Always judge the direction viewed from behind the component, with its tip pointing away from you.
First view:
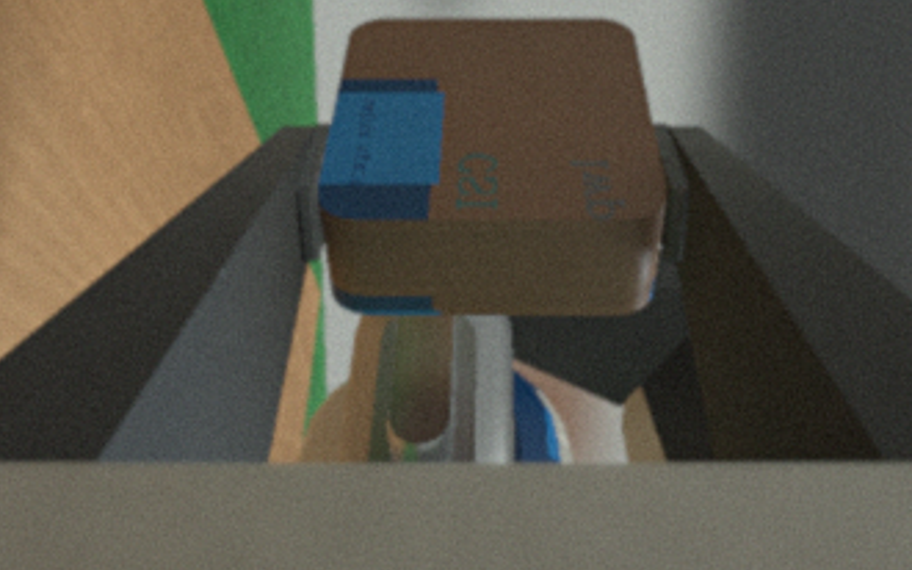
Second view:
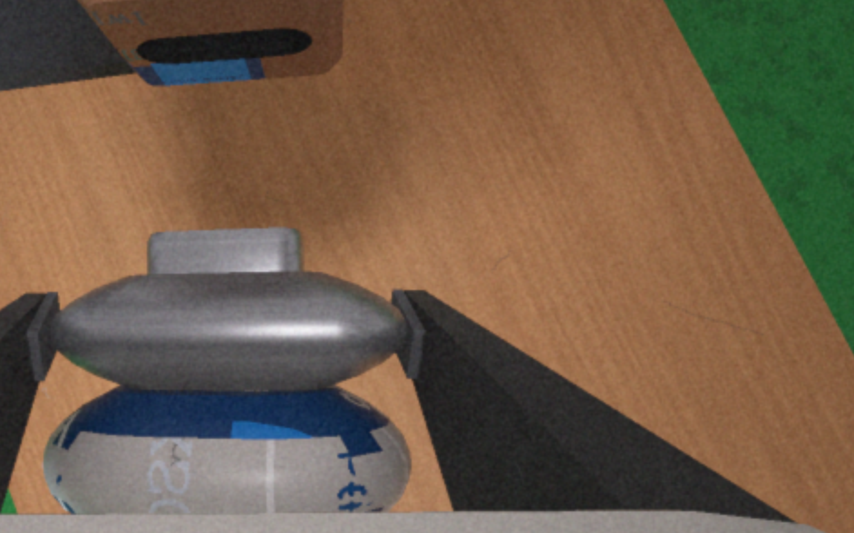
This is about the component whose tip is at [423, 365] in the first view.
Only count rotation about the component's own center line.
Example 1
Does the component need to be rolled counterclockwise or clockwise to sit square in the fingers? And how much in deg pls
Clockwise, 9 degrees
